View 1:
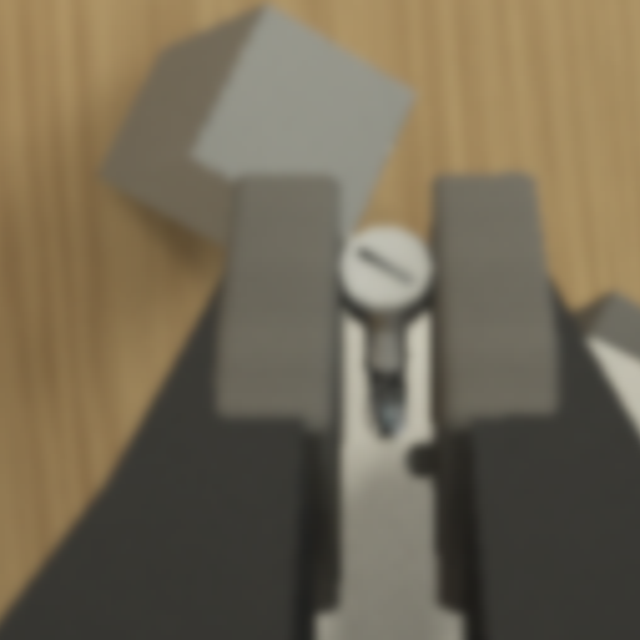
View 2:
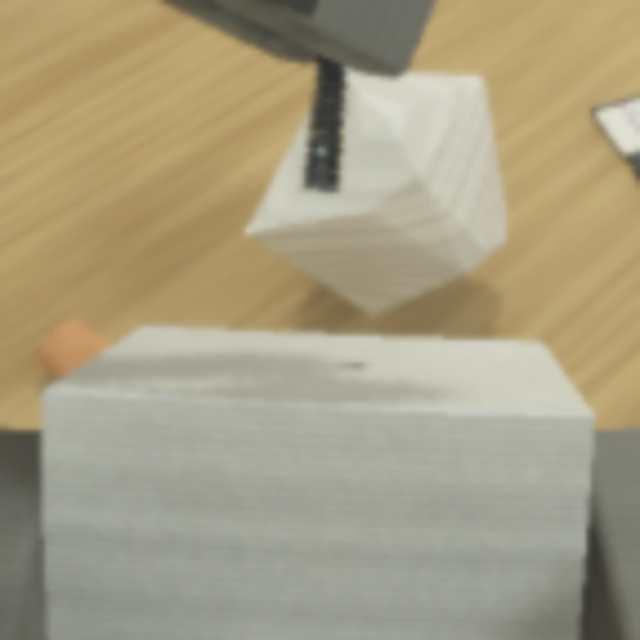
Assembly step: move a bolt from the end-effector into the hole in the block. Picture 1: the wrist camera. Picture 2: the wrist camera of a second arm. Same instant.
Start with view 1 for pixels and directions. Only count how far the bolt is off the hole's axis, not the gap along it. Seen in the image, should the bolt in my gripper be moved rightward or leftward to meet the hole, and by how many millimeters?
Rightward, 1.8 mm
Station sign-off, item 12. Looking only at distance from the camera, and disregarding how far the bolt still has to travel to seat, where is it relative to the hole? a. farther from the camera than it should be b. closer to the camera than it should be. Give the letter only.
b
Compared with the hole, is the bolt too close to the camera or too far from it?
Too close
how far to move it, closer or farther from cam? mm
farther, 1.3 mm
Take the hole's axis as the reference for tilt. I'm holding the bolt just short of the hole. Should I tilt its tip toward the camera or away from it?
Toward the camera.
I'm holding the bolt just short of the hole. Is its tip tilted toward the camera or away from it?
Away from the camera.
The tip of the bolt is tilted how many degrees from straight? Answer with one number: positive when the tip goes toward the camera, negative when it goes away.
-2°
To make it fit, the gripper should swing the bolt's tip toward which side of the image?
Right
